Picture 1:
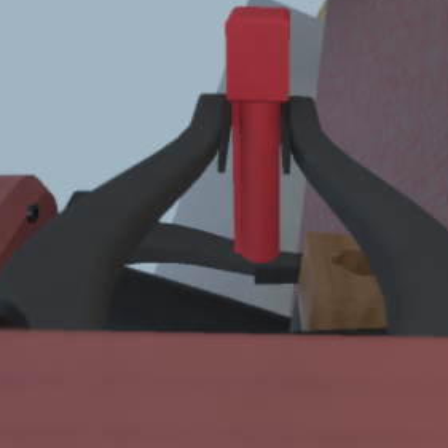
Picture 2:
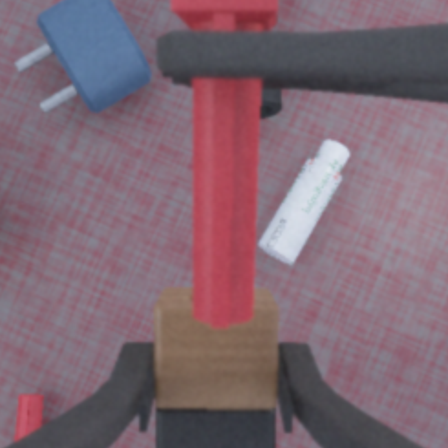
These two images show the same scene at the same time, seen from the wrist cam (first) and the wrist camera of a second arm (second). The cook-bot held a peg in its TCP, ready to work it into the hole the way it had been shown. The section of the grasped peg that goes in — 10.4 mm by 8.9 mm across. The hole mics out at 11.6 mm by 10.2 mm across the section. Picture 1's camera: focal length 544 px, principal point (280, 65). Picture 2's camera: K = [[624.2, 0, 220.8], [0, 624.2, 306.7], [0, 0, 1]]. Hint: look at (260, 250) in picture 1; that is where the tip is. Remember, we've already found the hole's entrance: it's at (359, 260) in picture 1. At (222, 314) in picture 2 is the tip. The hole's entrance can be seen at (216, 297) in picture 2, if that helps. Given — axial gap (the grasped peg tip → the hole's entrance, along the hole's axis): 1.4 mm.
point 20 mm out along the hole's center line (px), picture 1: (375, 187)
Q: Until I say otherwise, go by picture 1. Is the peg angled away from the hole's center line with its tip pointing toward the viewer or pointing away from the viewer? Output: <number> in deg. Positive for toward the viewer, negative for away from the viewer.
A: -2
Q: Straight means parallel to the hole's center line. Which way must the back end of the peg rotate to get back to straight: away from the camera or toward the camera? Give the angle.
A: Away from the camera, 2°
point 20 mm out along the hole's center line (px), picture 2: (216, 187)
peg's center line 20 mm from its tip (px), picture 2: (225, 176)
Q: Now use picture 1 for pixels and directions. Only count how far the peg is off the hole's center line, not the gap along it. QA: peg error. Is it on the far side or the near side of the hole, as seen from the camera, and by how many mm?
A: Near side, 6.5 mm
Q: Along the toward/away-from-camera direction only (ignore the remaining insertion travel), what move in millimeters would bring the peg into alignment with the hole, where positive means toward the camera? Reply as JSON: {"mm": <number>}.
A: {"mm": -6.5}
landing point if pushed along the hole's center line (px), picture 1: (259, 255)
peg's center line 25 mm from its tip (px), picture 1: (259, 153)
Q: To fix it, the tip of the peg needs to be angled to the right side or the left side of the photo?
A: It needs to be angled to the left side.
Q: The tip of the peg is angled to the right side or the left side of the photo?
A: It is angled to the right side.
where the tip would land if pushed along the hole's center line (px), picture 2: (222, 324)
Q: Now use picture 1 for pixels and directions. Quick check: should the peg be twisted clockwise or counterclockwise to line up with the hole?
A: counterclockwise
